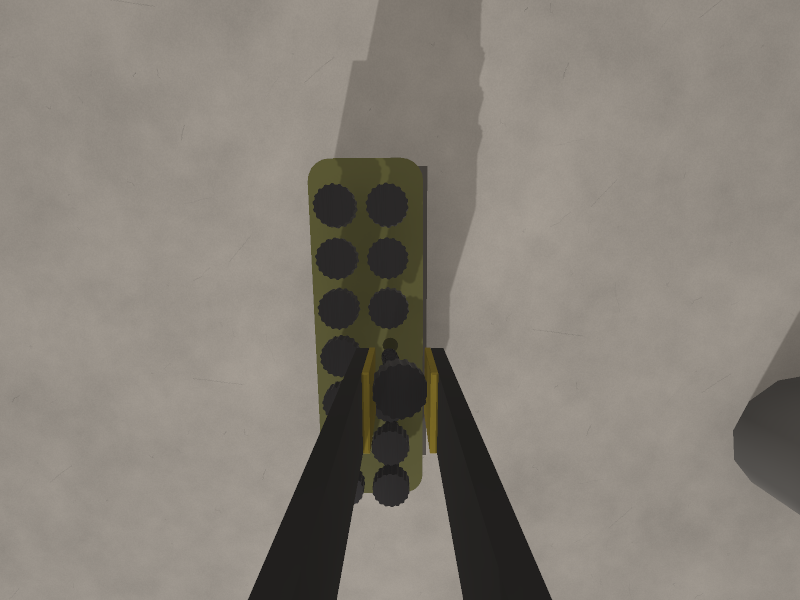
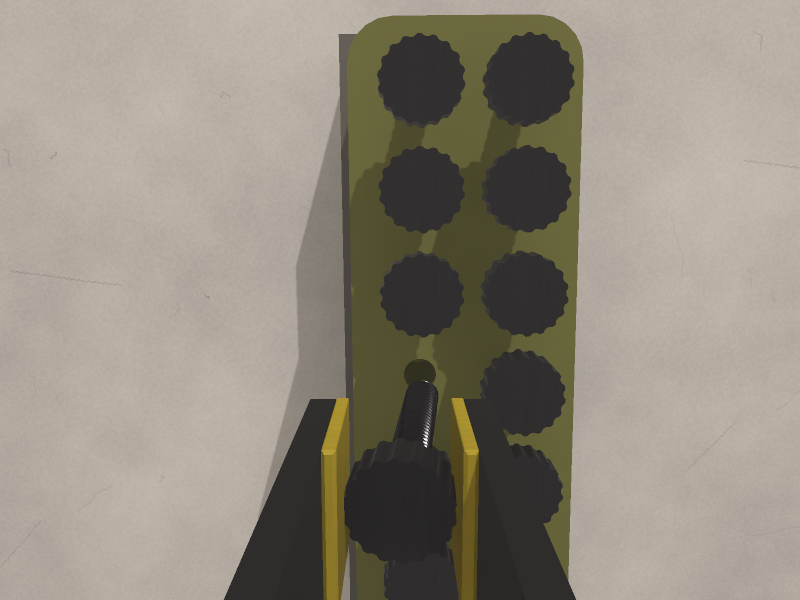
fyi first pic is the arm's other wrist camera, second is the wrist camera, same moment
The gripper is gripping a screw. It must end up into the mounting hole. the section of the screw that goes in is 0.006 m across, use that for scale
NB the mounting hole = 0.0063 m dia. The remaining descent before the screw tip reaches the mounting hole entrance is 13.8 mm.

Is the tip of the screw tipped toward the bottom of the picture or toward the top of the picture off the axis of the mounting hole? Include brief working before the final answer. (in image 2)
Tip at [422, 395]
30 mm back along its center line: [405, 477]
If it were straight, that would be at [429, 458]
The difference has a component of 19.7 px toward the bottom of the picture
At about 7.12 px/mm, that's 19.7 / 7.12 = 2.8 mm
Its rear end leans asin(2.8 / 30) = 5° that way, so its tip points toward the top of the picture
=> Up

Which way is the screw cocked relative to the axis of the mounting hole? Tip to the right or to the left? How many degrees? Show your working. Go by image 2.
Tip at [422, 395]
30 mm back along its center line: [405, 477]
If it were straight, that would be at [429, 458]
The difference has a component of 23.5 px to the left
At about 7.47 px/mm, that's 23.5 / 7.47 = 3.1 mm
Its rear end leans asin(3.1 / 30) = 6° that way, so its tip points to the right
=> 6 deg right
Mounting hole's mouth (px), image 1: [390, 345]
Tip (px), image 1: [389, 355]
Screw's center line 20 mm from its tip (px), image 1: [394, 371]
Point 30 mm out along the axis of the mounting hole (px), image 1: [387, 372]
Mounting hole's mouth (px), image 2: [419, 374]
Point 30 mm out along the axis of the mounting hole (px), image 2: [425, 424]
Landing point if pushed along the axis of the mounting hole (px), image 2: [419, 375]
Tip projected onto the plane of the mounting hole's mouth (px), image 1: [390, 344]

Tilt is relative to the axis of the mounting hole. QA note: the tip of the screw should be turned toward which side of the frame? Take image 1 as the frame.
Right

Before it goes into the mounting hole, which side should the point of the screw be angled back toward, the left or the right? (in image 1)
It should be angled back toward the right.
